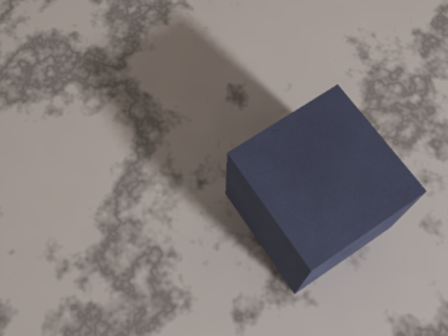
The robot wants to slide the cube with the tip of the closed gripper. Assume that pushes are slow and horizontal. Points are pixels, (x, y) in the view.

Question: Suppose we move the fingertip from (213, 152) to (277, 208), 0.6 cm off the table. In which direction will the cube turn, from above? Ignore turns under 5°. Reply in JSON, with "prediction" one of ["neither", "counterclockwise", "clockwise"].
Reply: {"prediction": "counterclockwise"}
